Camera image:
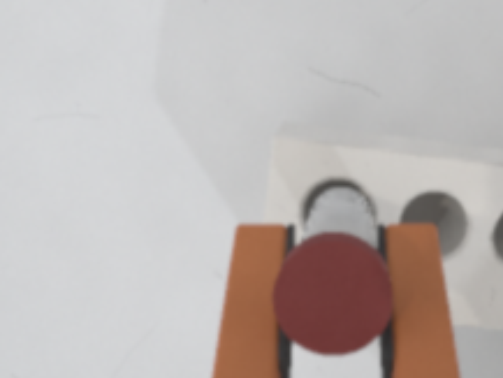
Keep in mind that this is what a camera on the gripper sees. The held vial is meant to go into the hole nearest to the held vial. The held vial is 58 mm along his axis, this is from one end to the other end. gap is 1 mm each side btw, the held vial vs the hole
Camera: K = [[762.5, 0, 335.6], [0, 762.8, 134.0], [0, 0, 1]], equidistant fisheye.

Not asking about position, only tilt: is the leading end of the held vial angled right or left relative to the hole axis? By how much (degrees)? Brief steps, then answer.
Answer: Leading end at [341, 216]
50 mm back along its center line: [334, 282]
If it were straight, that would be at [343, 301]
The difference has a component of 9.2 px left
At about 8.14 px/mm, that's 9.2 / 8.14 = 1.1 mm
Its tail end leans asin(1.1 / 50) = 1° that way, so its leading end points right
Answer: right, 1°

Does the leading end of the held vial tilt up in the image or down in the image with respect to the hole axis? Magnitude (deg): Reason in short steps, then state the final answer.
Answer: Leading end at [341, 216]
50 mm back along its center line: [334, 282]
If it were straight, that would be at [343, 301]
The difference has a component of 18.1 px up in the image
At about 7.7 px/mm, that's 18.1 / 7.7 = 2.4 mm
Its tail end leans asin(2.4 / 50) = 3° that way, so its leading end points down in the image
Answer: down, 3°

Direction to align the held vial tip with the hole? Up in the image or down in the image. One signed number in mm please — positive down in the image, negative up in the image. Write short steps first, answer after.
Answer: Leading end at [341, 216], hole at [337, 214]
Gap along the axis ≈ 0.8 mm
Pushed straight in, it lands at [341, 215]
Its miss has a component of 1.0 px down in the image
Scale that way ≈ 5.19 px/mm
Offset = 1.0 / 5.19 = 0.2 mm
Answer: -0.2
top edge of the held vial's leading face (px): [341, 189]
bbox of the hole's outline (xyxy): [302, 180, 373, 248]
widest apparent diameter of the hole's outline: 70 px
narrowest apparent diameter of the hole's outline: 68 px
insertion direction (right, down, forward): [0.00, -0.10, 0.99]
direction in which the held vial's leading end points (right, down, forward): [0.02, -0.06, 1.00]
